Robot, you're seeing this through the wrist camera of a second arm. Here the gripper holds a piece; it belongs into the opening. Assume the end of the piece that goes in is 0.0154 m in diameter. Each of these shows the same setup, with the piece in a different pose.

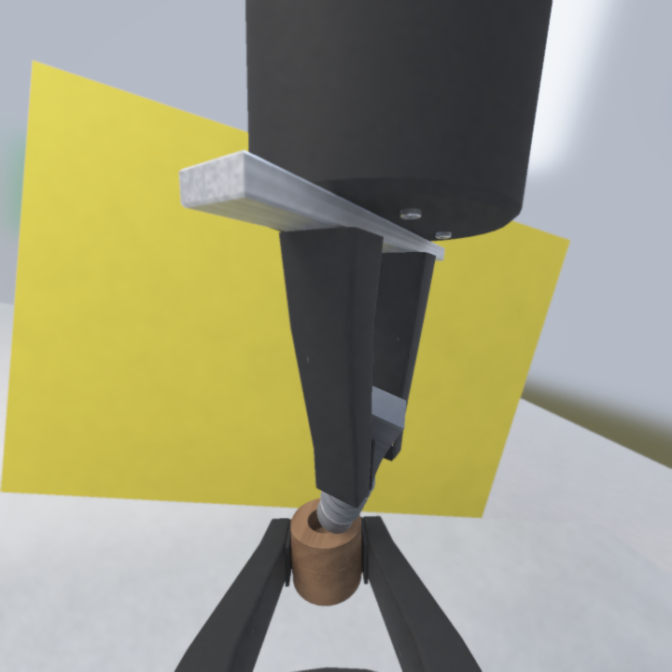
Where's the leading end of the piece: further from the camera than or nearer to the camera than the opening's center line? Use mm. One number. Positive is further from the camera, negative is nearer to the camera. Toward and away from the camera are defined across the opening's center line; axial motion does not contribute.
-2.7

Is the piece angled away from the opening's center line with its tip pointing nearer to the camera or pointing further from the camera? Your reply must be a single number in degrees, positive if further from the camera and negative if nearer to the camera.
18.7

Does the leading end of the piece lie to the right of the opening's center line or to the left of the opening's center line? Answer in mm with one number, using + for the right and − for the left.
3.4
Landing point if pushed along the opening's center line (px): [334, 523]

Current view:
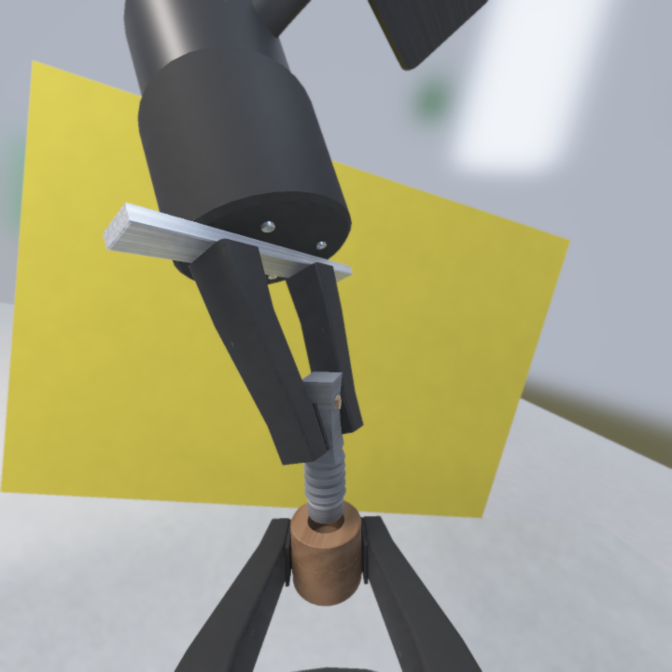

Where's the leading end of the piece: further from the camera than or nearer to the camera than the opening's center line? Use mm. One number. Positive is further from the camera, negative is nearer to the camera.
-0.1

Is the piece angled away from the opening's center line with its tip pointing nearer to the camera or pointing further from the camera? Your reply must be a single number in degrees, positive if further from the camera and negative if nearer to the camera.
0.3

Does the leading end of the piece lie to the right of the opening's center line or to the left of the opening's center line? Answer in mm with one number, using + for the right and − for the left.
0.1
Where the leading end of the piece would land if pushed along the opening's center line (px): [326, 519]

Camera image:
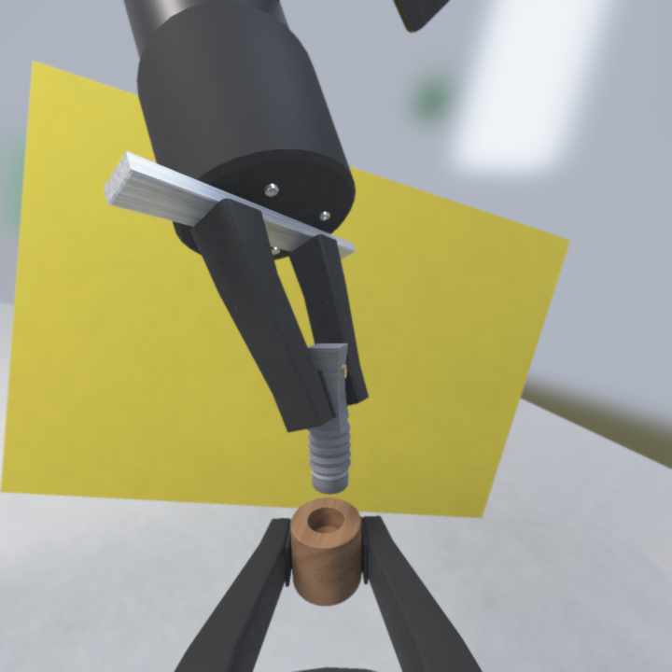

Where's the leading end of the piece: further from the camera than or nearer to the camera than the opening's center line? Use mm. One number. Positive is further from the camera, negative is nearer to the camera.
-1.1

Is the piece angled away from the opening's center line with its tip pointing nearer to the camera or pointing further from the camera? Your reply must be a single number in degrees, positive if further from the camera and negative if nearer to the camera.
-0.4

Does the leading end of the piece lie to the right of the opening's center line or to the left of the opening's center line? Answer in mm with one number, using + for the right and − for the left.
2.2
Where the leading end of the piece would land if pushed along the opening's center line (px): [331, 520]

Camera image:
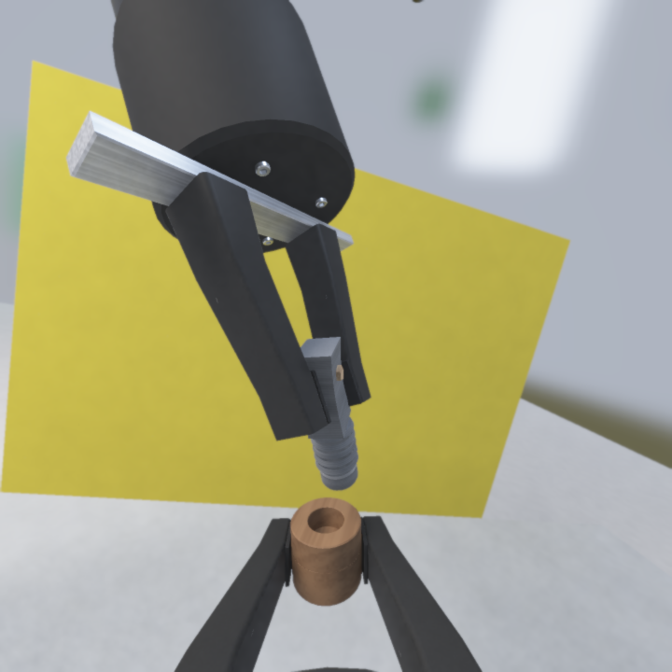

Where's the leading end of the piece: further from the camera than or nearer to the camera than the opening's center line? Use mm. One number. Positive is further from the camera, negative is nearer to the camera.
-1.7

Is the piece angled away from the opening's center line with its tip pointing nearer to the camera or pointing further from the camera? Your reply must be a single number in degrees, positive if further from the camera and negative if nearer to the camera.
14.3

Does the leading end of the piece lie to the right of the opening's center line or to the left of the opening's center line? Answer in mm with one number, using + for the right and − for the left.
6.3
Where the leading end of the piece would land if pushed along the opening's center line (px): [340, 521]

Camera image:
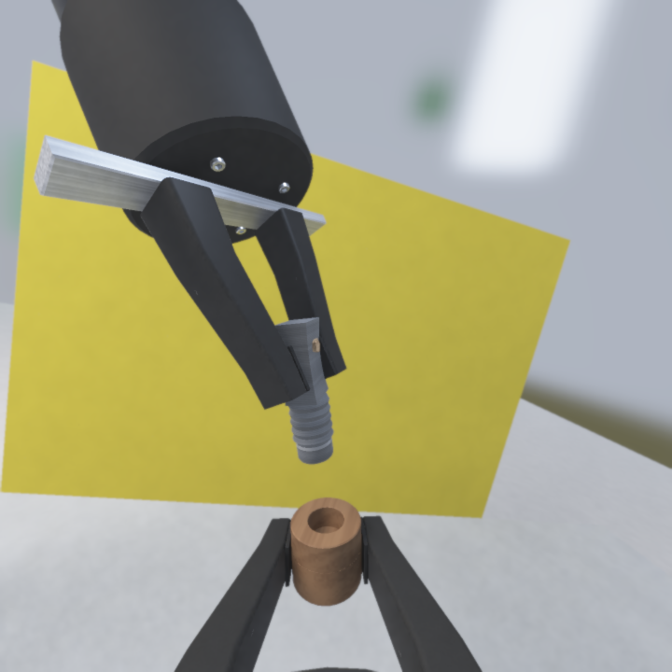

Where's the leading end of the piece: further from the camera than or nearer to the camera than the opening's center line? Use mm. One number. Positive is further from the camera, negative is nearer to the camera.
4.0

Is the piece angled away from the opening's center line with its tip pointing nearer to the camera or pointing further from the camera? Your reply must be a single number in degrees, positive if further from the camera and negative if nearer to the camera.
3.9

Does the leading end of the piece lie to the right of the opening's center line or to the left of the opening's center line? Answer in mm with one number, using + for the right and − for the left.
-3.6
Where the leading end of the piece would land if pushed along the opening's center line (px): [317, 513]

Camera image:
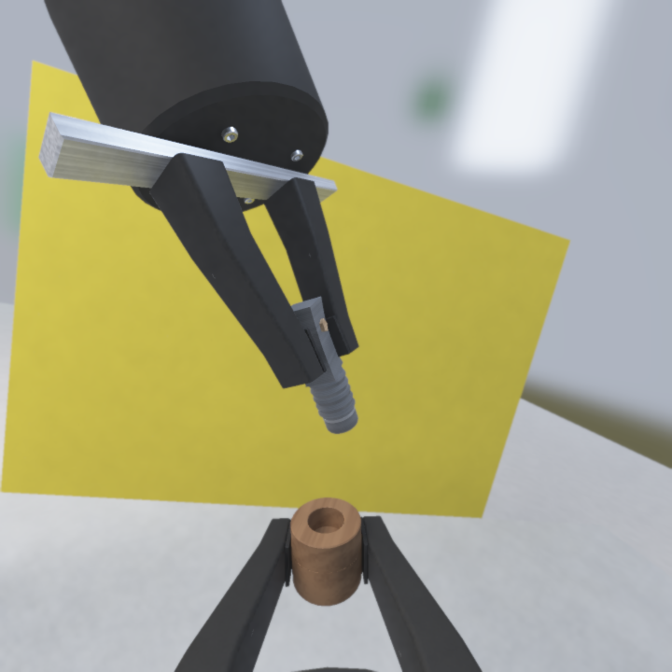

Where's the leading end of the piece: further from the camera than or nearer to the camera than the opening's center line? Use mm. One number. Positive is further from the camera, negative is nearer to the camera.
13.4

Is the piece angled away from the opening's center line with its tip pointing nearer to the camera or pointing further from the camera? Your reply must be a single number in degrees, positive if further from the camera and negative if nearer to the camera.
12.4

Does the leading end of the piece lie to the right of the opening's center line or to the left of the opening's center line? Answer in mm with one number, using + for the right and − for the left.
8.4
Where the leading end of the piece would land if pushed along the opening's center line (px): [344, 498]

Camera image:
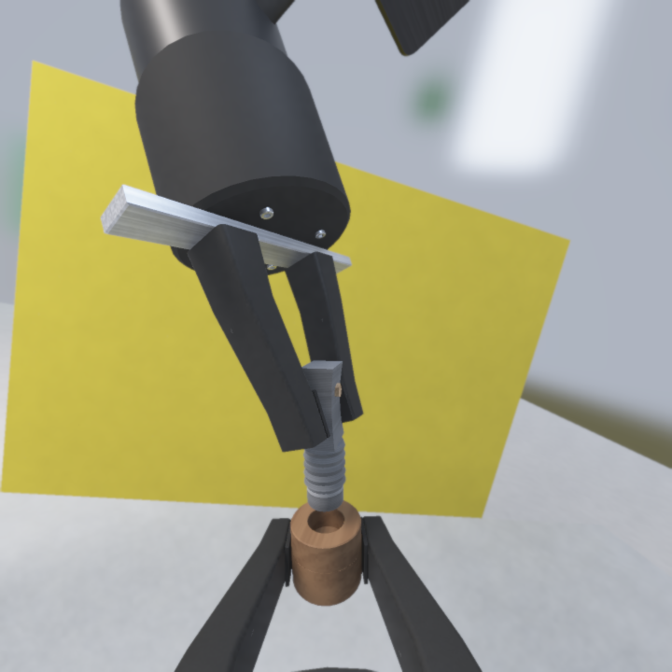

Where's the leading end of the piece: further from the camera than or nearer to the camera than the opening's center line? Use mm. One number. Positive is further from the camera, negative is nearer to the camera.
0.0

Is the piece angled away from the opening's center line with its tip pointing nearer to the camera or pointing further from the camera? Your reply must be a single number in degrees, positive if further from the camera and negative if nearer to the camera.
0.0

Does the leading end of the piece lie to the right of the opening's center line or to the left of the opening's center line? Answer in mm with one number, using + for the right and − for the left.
0.0
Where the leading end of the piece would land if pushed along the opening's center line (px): [326, 519]

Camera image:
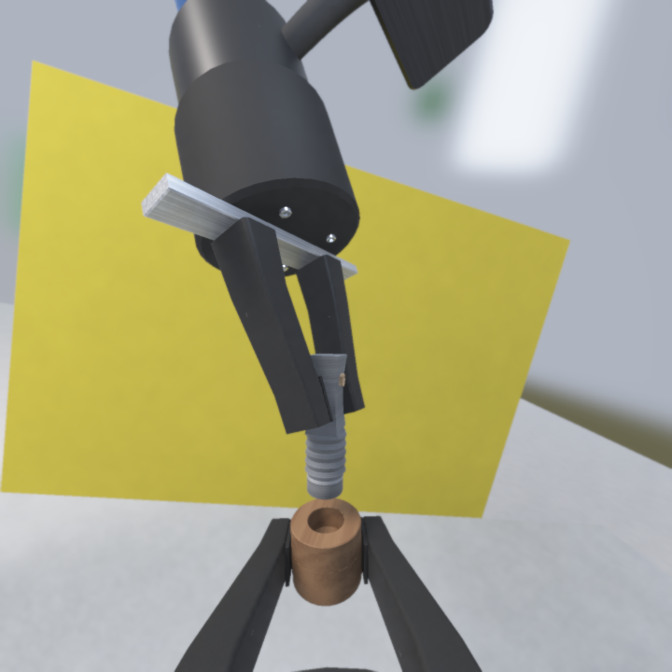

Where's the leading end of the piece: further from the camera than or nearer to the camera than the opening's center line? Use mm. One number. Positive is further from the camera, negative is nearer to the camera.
1.6

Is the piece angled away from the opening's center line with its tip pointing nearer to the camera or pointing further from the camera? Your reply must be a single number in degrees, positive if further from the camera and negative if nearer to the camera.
-5.0

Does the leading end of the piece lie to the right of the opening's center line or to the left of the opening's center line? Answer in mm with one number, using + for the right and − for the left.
-0.2
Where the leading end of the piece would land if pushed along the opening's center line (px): [325, 516]
